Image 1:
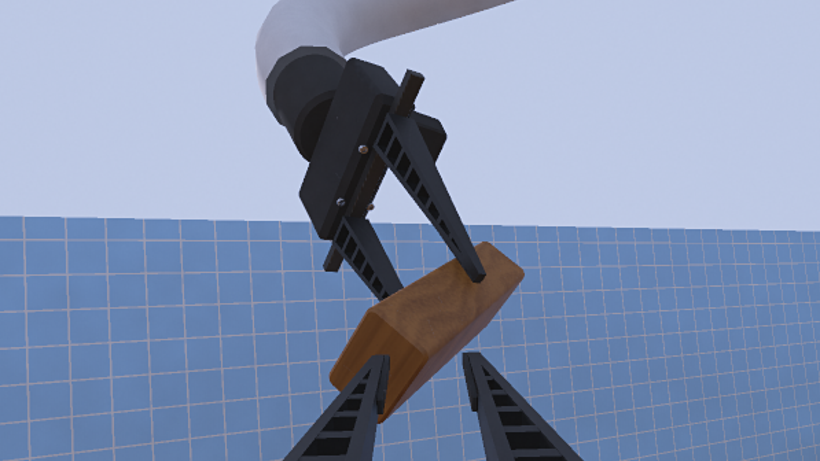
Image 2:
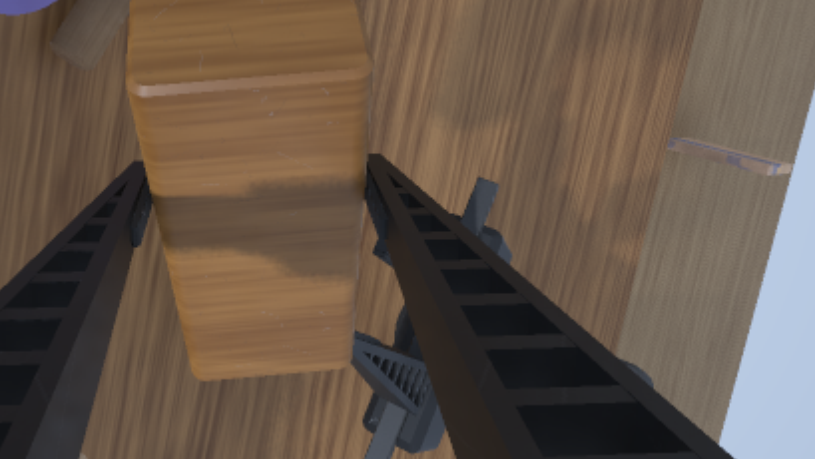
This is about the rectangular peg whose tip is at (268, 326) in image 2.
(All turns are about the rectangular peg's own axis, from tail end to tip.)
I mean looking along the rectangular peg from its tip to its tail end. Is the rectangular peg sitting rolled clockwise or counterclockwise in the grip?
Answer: Clockwise
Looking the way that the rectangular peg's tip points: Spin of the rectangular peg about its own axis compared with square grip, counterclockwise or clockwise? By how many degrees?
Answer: Counterclockwise, 3°
